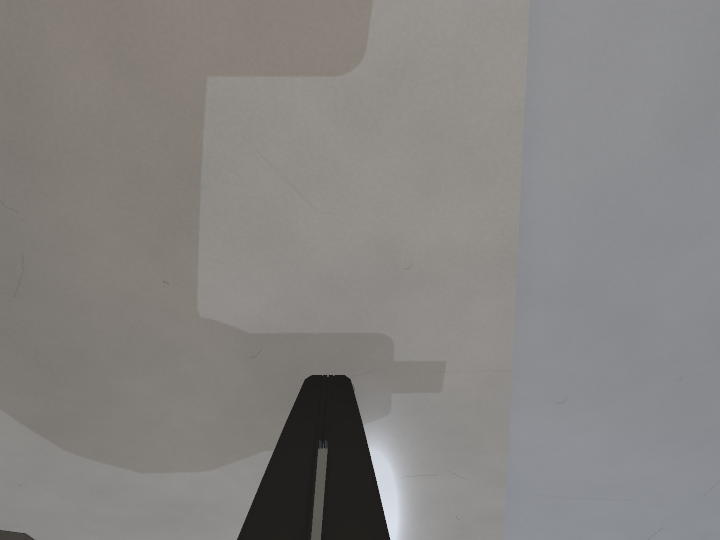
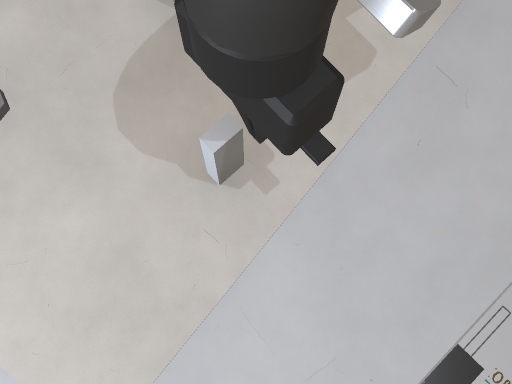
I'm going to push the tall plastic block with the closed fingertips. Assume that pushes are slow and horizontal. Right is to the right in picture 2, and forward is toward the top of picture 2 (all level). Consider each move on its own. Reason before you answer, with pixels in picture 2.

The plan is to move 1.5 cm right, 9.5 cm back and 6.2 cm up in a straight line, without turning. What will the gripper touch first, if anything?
Path of the gripper's tip: (256, 137) to (280, 252)
Height above the table: 1.3 cm to 7.5 cm
After 2.2 cm, a finger hits the tall plastic block at (242, 128).
Answer: The tall plastic block

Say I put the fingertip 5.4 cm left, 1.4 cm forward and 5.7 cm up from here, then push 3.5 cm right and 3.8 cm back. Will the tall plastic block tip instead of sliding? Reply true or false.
Center of mass: (223, 152)
Path: (176, 92) to (227, 146)
The push is 7.0 cm up, and the edge of the base is 0.7 cm past the center of mass.
Tipping takes table friction over about 0.1, and most tables have more.
Answer: true

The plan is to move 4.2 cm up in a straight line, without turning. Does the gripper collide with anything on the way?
Path of the gripper's tip: (256, 137) to (256, 119)
Height above the table: 1.3 cm to 5.5 cm
Nothing is in the way.
Answer: No

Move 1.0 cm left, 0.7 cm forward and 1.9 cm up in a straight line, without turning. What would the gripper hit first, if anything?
Path of the gripper's tip: (256, 137) to (243, 120)
Height above the table: 1.3 cm to 3.2 cm
Nothing is in the way.
Answer: Nothing
